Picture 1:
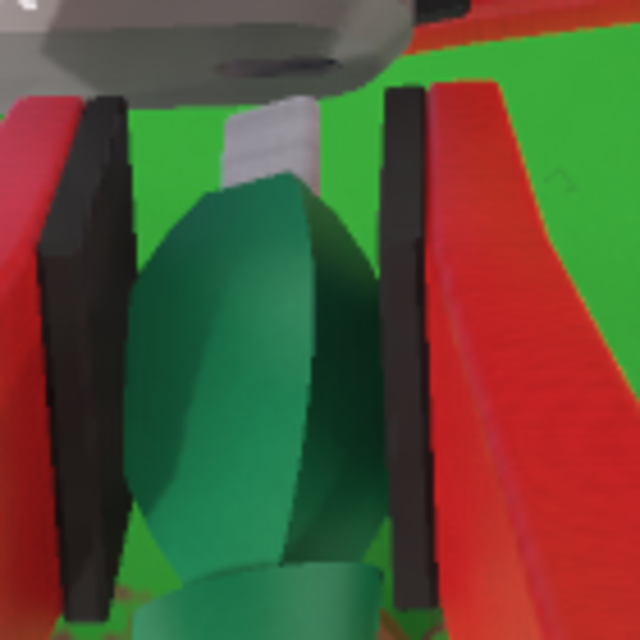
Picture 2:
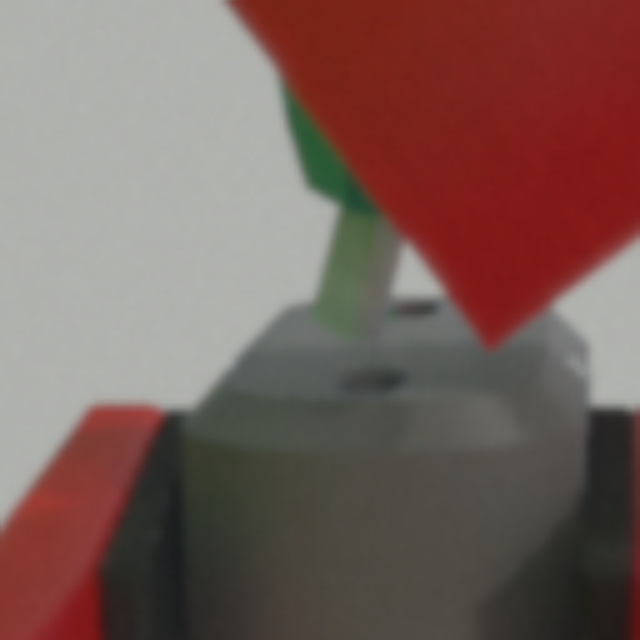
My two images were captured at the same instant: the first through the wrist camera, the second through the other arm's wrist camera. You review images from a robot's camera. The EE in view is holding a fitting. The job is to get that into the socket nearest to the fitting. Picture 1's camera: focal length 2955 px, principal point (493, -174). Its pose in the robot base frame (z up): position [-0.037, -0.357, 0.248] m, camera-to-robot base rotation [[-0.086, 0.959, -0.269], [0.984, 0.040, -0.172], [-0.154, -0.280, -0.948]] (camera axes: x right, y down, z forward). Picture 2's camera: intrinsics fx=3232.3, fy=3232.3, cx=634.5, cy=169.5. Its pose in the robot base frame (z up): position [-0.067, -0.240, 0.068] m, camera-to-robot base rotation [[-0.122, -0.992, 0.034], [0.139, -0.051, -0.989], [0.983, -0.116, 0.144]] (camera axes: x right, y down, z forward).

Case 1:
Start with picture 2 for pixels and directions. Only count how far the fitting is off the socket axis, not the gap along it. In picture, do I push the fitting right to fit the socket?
Yes

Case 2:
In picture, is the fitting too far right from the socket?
No
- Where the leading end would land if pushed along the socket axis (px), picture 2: (344, 378)

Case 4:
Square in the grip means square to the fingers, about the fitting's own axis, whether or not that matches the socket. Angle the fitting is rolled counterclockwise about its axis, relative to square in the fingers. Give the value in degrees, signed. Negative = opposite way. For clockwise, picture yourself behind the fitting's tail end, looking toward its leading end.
25
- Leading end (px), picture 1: (272, 113)
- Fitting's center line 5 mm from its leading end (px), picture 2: (368, 233)
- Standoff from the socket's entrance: 2 mm
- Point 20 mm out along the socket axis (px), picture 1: (280, 398)
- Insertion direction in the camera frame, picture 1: [-0.04, -0.92, 0.39]

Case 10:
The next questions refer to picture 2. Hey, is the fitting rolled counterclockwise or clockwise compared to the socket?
Counterclockwise
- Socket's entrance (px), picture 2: (372, 380)
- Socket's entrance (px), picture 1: (277, 67)
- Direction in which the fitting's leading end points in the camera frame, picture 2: [-0.25, 0.96, 0.07]
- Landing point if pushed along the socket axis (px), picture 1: (272, 75)
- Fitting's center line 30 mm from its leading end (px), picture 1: (257, 584)
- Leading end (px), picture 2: (343, 330)

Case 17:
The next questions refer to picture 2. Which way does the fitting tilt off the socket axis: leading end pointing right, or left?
Left

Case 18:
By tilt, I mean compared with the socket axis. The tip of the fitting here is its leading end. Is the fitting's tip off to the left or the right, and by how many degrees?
The left, 15°

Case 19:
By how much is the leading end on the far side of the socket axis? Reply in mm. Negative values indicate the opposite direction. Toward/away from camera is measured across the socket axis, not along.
1

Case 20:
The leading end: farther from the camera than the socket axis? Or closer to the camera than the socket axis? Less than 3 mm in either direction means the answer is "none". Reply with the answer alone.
none
